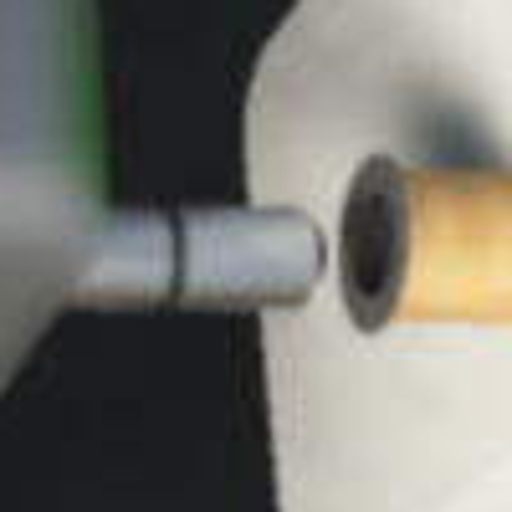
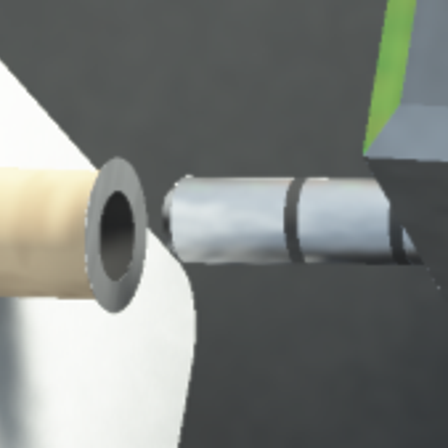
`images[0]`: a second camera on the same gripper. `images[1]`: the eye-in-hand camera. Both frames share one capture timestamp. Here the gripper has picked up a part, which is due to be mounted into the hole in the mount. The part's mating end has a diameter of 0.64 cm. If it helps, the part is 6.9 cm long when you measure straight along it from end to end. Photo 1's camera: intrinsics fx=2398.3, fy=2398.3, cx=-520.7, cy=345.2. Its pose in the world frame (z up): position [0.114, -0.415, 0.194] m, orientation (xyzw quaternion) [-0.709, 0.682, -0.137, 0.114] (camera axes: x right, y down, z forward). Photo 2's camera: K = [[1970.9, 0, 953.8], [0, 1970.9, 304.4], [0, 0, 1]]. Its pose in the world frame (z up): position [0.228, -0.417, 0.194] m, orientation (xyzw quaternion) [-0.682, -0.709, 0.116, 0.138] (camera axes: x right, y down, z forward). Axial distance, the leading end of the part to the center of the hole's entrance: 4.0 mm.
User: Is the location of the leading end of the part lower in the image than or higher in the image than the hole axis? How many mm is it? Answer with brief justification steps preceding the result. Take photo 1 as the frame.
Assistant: Tip at (313, 259), hole at (373, 244)
Gap along the axis ≈ 4.0 mm
Pushed straight in, it lands at (377, 261)
Its miss has a component of 17.6 px down in the image
Scale that way ≈ 16.01 px/mm
Offset = 17.6 / 16.01 = 1.1 mm
Final answer: 1.1 mm lower
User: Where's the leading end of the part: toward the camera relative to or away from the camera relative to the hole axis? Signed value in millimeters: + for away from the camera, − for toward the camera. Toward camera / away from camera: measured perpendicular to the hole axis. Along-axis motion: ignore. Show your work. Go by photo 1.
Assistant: Photo 1: tip at (313, 259), hole at (373, 244)
Photo 2: tip at (173, 219), hole at (116, 236)
Let g be the gap along the axis, d the offset away from photo 1's camera, and s the offset downward in photo 1
s ≈ 1.1 mm
In photo 1 it looks 3.4 mm out along the axis: 0.93 g + 0.37 d = 3.4
In photo 2 it looks -1.4 mm across the axis (down is positive): 0.71 d - 0.7 s = -1.4
Solving: g = 4.0 mm, d = -0.9 mm
Final answer: -0.9
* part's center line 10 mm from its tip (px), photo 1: (155, 257)
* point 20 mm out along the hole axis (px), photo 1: (56, 232)
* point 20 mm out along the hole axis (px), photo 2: (390, 245)
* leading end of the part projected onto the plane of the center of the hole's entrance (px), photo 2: (118, 217)
